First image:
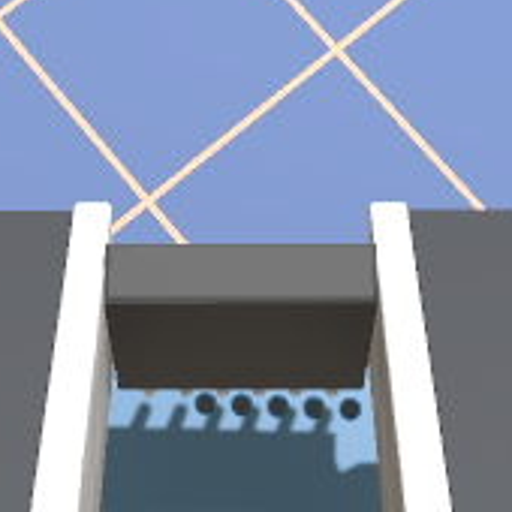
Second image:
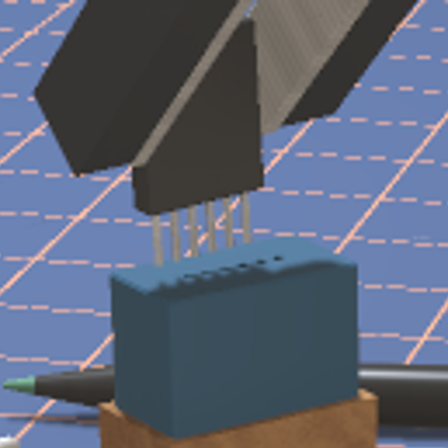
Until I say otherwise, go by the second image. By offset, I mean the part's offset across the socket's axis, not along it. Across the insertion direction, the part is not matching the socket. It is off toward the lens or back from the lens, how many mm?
Toward the lens, 2 mm.
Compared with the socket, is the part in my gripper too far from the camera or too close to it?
It's too close to the camera.
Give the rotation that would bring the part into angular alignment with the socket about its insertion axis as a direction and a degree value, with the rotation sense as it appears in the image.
clockwise 2 deg
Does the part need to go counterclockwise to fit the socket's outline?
No
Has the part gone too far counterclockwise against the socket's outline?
Yes
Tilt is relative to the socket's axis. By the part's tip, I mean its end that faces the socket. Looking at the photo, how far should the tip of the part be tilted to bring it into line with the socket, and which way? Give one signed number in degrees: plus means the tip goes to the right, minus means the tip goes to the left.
-2°
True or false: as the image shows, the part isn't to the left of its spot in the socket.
False
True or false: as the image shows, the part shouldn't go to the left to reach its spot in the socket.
True
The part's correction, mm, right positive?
4 mm
